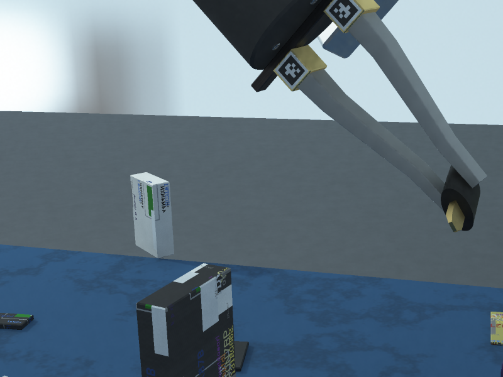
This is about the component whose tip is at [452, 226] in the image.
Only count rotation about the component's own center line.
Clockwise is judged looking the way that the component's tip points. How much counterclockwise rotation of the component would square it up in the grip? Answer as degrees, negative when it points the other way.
-20

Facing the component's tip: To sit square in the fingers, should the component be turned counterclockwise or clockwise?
counterclockwise

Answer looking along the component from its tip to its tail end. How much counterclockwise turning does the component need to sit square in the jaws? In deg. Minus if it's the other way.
20

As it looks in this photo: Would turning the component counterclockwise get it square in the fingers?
yes
